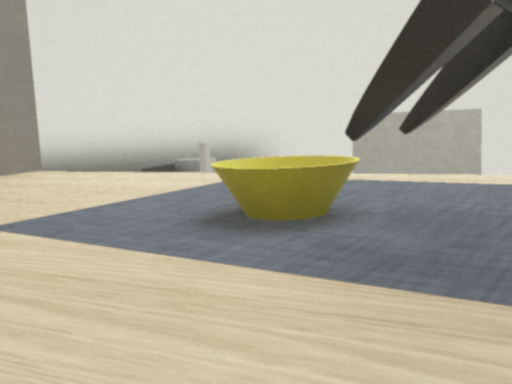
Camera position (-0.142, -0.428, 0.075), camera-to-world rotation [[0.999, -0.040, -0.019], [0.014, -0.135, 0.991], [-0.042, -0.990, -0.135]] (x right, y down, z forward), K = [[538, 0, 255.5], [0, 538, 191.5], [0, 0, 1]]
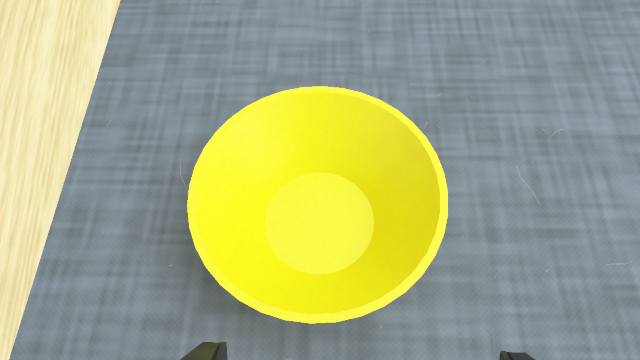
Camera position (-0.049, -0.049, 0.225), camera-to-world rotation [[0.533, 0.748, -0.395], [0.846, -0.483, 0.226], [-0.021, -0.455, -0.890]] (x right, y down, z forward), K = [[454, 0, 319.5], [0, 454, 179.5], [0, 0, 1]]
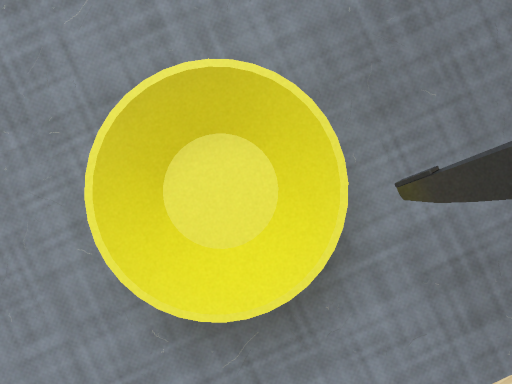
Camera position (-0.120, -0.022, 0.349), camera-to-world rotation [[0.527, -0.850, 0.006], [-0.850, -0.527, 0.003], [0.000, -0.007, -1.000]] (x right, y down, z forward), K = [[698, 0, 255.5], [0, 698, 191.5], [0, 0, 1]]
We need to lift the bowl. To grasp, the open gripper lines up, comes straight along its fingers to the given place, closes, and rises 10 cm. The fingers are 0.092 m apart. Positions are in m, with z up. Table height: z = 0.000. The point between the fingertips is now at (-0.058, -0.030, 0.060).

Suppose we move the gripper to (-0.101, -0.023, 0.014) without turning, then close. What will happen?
It slips out as the fingers close.
